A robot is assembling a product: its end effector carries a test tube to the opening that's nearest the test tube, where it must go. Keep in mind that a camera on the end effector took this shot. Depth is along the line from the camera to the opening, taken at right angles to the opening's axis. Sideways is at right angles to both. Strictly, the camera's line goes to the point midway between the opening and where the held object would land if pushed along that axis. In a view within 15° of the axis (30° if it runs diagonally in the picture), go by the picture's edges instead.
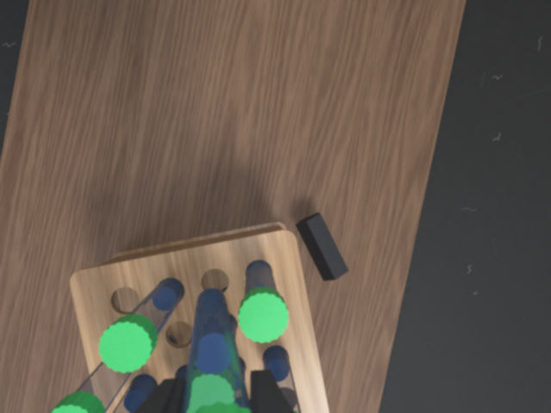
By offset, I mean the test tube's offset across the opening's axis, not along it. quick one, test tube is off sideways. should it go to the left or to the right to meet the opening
to the left

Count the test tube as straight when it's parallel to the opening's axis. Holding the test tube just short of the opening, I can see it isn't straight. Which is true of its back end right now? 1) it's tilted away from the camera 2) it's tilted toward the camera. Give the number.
2

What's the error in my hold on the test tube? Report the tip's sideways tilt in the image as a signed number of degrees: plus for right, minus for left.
-5°

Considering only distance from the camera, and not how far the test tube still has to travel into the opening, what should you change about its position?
Move it closer to the camera
